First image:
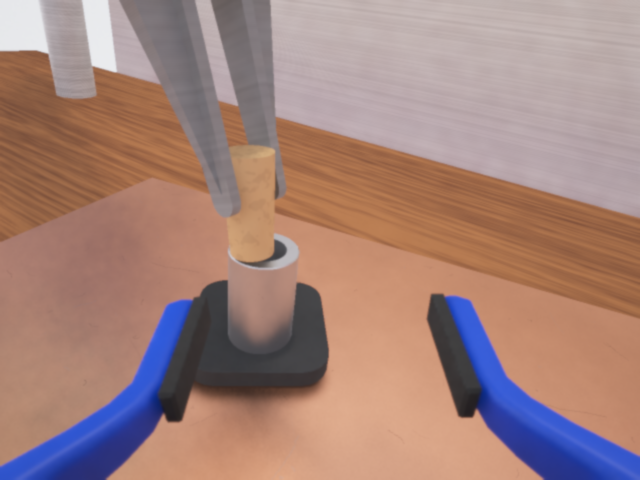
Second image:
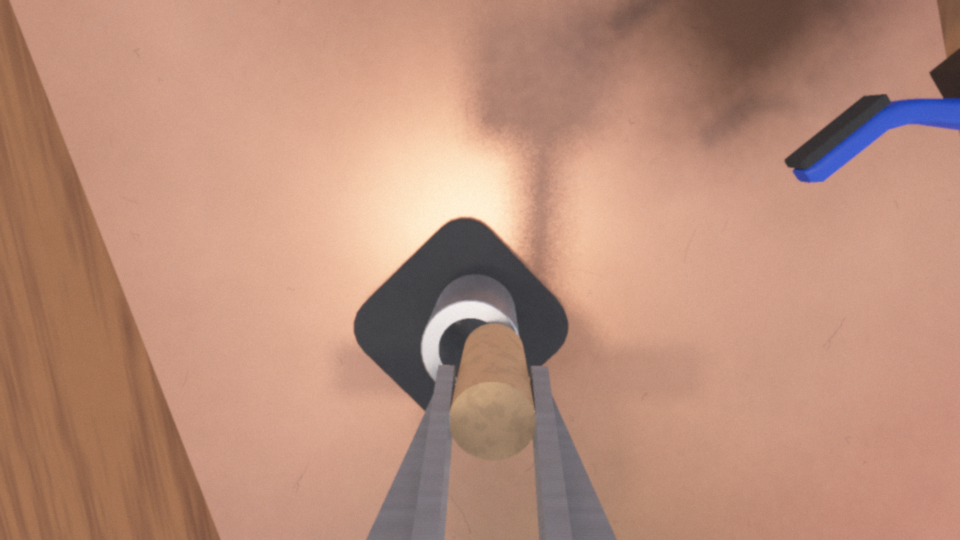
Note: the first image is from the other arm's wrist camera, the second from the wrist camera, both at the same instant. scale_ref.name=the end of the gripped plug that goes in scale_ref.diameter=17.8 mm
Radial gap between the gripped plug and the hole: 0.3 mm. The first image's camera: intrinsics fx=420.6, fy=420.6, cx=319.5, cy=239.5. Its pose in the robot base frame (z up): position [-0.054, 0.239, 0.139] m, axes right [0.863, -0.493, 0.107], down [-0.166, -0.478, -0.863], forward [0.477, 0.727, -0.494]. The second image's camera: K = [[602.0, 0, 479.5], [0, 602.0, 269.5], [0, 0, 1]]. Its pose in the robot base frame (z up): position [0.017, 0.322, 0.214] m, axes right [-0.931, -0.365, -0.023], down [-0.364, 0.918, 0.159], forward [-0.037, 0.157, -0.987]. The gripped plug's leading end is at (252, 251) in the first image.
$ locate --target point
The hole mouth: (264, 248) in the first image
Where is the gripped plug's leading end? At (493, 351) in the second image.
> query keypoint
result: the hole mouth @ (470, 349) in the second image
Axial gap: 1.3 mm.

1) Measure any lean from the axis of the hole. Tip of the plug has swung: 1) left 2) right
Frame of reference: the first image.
2
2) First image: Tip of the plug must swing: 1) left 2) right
1
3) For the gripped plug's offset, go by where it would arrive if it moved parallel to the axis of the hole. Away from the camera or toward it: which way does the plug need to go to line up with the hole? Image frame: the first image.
away
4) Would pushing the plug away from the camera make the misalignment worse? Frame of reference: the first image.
No
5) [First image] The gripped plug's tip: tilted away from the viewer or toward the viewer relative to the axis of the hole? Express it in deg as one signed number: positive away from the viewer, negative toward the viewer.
-4
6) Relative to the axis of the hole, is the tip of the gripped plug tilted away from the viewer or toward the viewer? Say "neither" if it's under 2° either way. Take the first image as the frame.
toward
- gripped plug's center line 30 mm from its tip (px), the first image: (248, 176)
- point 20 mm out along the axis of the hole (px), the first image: (266, 203)
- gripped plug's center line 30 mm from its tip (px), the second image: (492, 402)
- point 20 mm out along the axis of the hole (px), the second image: (467, 373)
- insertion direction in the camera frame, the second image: [0.02, -0.16, 0.99]
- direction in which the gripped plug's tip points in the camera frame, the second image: [0.03, -0.26, 0.96]
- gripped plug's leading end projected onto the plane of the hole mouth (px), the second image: (493, 350)
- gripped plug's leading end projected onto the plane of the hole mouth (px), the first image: (252, 254)
